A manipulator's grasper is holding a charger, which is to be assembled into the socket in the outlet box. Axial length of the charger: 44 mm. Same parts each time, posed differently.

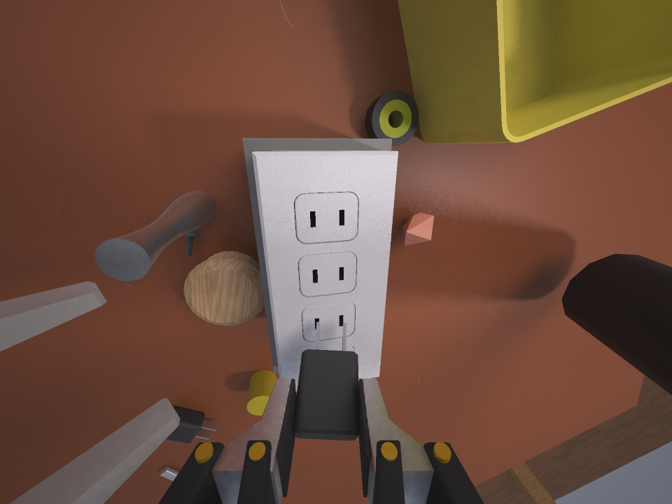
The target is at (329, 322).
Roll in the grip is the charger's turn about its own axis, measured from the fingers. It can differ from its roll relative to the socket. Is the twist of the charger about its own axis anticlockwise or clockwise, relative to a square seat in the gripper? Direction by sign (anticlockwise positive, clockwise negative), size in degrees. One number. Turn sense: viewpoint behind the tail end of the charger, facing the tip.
-2.0

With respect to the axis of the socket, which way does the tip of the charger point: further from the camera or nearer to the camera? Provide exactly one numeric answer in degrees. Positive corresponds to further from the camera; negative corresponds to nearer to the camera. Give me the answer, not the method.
-21.4

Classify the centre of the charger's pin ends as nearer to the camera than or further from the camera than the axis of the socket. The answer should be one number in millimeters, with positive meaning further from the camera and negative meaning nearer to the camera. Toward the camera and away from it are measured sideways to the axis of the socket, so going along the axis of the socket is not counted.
-3

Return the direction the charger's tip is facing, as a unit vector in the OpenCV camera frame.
[0.03, -0.72, 0.70]

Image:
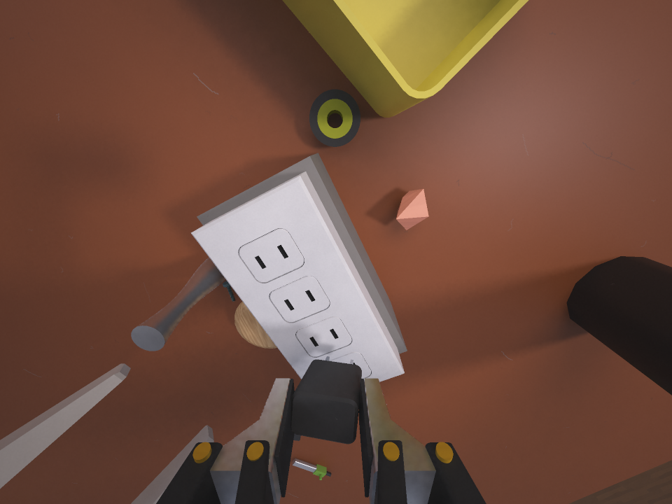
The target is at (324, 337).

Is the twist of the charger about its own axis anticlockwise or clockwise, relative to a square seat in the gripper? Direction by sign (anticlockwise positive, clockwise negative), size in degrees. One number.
-4.1

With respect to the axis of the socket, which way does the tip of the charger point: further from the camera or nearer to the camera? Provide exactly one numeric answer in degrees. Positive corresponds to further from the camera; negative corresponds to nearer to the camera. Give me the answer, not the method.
23.0

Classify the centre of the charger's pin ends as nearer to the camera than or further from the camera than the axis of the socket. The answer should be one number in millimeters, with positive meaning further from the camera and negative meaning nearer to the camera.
6

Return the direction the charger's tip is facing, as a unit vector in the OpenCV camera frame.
[0.15, 0.01, 0.99]

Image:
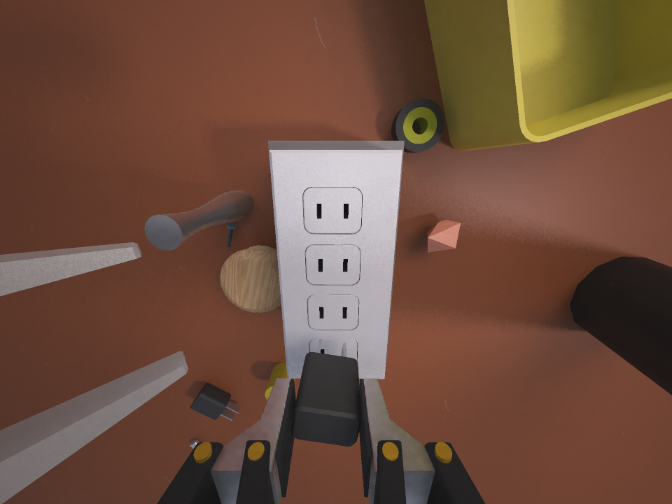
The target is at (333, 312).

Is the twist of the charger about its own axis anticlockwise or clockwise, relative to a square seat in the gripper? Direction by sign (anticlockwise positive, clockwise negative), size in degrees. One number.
-9.1

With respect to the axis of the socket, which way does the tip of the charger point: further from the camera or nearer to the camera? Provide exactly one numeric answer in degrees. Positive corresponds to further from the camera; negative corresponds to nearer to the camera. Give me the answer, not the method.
0.5

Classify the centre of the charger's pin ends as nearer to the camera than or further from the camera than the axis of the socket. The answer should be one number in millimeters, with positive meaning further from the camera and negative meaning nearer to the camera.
13

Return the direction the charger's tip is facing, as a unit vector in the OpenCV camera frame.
[0.03, -0.31, 0.95]

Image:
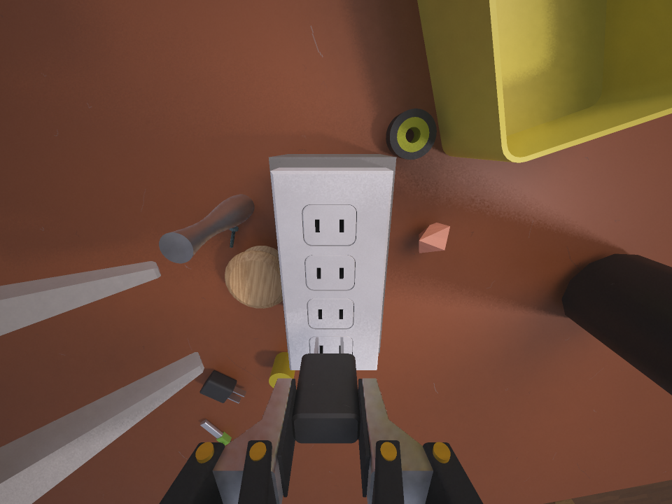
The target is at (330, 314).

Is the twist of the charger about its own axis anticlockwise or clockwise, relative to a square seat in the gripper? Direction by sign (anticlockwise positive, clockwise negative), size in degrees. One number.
0.0

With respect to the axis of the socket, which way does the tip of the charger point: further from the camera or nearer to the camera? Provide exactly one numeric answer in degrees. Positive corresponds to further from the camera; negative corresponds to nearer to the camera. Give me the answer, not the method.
0.0

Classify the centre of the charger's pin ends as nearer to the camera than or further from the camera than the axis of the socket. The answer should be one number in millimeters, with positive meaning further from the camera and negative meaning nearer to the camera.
0

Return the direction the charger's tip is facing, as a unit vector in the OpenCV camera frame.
[0.00, -0.38, 0.92]

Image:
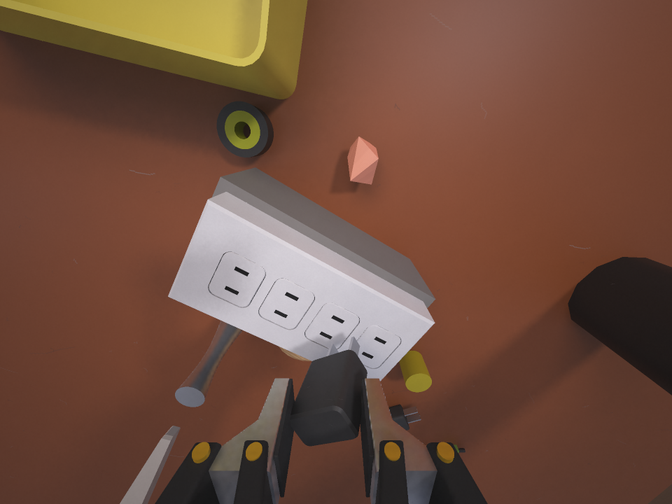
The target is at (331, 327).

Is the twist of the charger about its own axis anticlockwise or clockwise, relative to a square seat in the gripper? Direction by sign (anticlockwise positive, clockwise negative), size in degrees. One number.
30.6

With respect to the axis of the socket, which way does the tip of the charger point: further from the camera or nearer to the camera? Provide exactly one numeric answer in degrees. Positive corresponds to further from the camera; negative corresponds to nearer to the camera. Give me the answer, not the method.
2.5

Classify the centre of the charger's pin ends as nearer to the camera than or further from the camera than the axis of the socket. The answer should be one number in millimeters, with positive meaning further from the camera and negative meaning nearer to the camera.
4

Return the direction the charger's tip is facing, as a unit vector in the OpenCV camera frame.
[0.23, -0.33, 0.92]

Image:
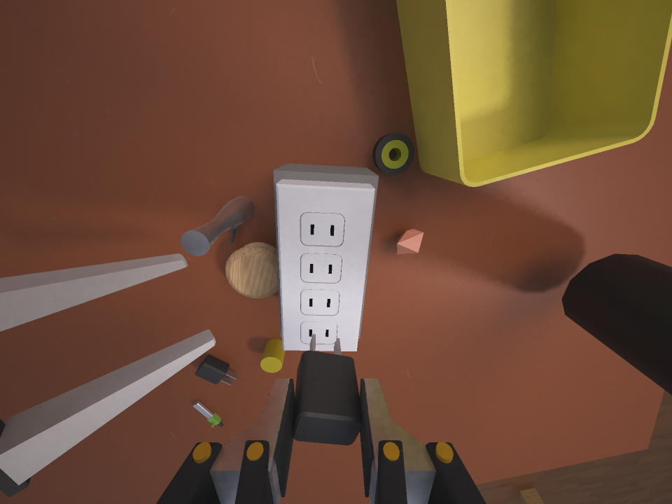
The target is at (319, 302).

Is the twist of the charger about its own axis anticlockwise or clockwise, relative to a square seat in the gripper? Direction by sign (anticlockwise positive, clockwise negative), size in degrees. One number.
-15.8

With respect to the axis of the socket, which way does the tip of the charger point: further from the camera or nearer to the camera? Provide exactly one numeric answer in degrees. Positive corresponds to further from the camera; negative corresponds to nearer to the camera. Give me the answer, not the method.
-0.7

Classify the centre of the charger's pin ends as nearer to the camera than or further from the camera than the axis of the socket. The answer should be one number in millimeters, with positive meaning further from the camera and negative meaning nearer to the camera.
-13

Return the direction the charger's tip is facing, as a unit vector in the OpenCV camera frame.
[-0.07, -0.41, 0.91]

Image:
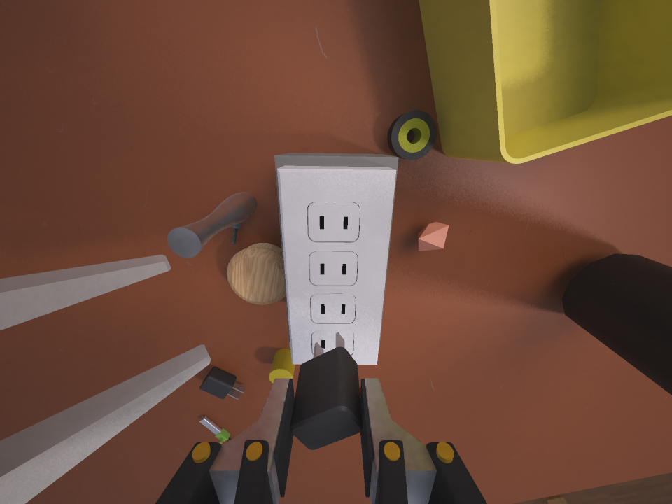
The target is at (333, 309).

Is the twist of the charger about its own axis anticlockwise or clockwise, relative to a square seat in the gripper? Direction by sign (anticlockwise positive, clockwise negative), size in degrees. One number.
31.2

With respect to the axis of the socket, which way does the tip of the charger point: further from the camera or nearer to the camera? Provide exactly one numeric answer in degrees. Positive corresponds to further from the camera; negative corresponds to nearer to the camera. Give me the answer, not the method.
0.0

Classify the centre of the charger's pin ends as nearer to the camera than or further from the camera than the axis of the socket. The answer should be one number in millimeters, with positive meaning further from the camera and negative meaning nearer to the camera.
0

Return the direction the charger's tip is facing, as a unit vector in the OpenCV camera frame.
[0.00, -0.38, 0.92]
